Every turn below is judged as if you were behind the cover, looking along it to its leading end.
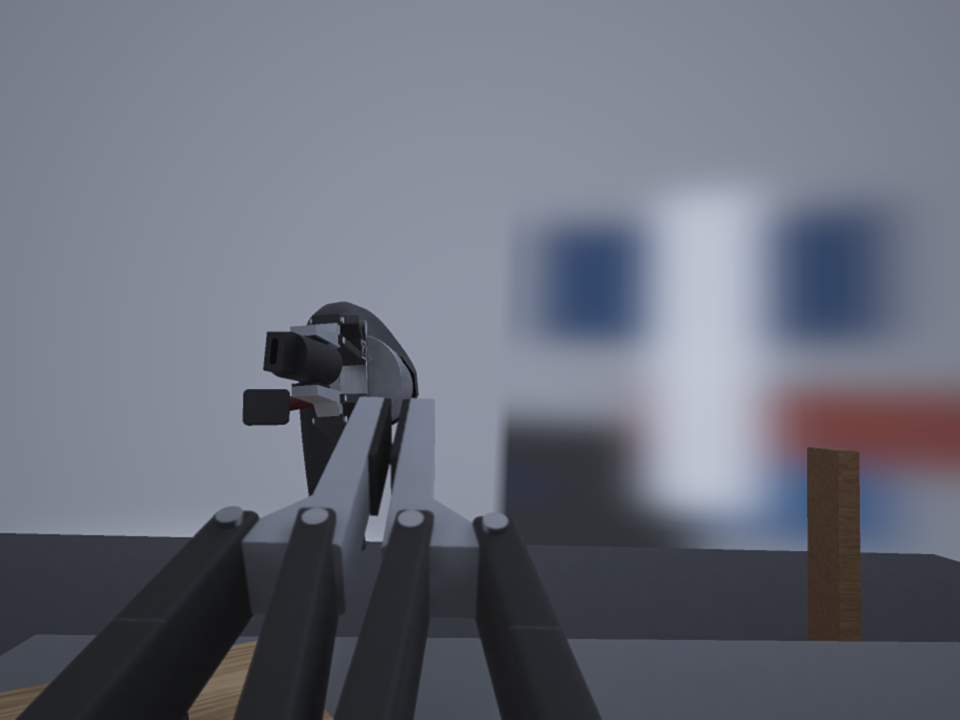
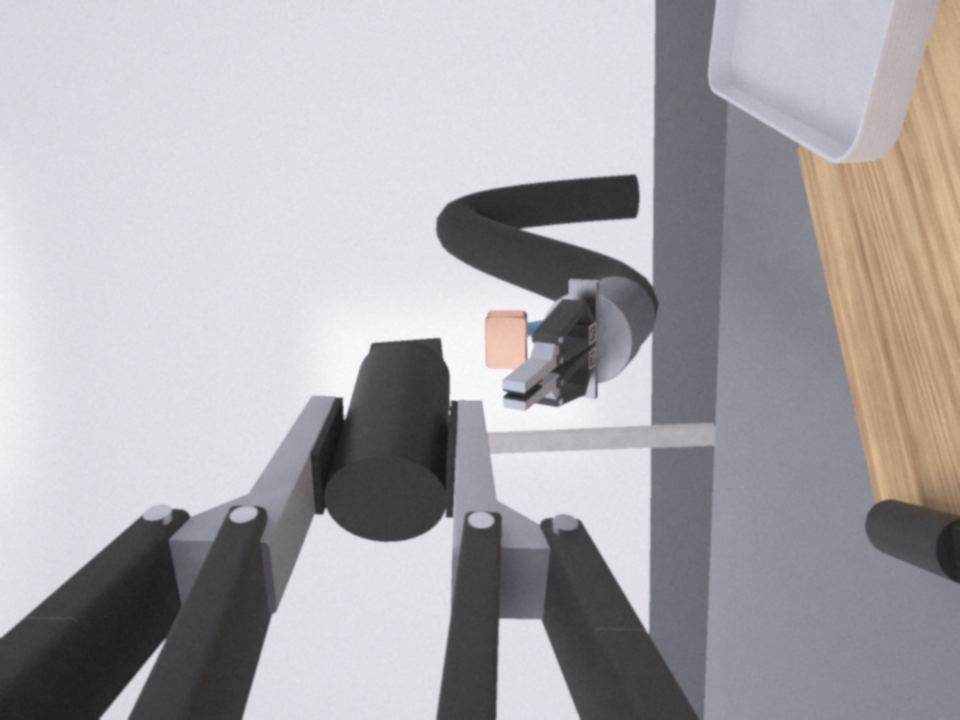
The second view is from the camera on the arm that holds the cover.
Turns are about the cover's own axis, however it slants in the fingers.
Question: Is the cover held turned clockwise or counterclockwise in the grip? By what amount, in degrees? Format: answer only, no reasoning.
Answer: 7 degrees counterclockwise

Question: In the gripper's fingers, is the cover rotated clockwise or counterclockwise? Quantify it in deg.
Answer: 7 degrees counterclockwise
